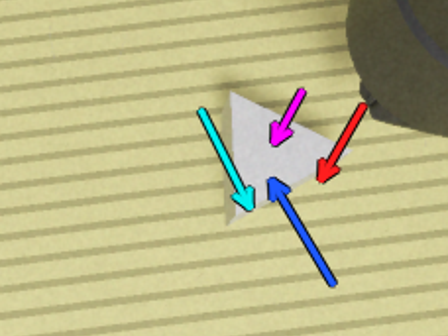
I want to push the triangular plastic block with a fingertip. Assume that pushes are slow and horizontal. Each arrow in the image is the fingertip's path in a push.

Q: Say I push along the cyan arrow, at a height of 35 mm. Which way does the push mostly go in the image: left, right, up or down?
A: down

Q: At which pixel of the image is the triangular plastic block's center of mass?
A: (265, 161)

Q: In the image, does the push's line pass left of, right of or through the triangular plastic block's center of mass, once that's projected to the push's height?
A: Left of it

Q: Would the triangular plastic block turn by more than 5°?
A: Yes.
